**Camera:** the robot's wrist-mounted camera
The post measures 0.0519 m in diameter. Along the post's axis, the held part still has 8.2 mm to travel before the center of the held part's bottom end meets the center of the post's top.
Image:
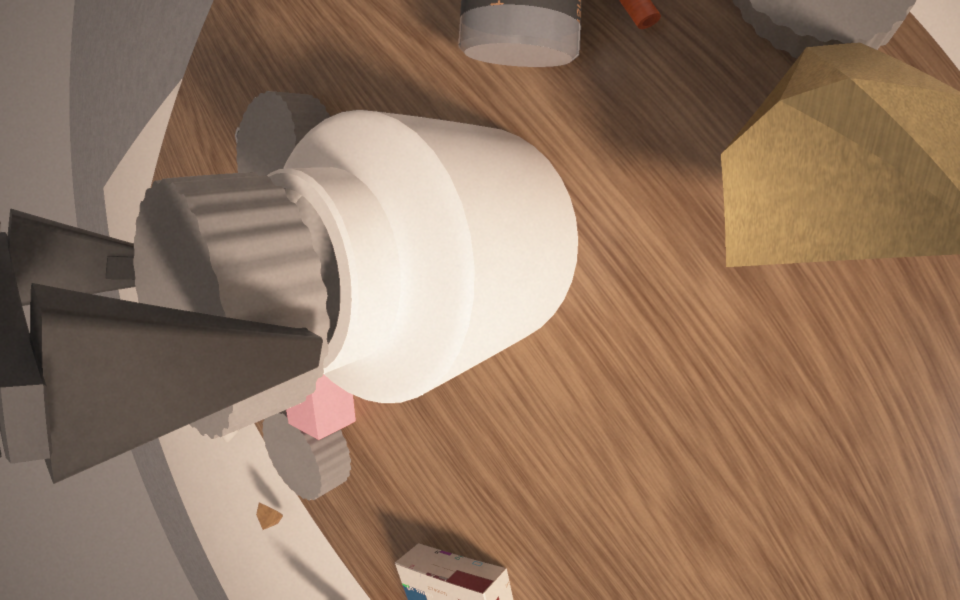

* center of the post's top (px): (285, 275)
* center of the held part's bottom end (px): (256, 292)
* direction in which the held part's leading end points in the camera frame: [0.55, -0.20, 0.81]
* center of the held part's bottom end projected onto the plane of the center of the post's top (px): (283, 285)

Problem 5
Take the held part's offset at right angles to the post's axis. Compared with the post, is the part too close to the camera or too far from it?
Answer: Too far

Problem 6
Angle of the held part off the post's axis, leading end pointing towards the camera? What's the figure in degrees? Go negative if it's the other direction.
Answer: 0

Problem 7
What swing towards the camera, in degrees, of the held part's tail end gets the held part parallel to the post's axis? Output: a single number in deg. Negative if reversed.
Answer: 0
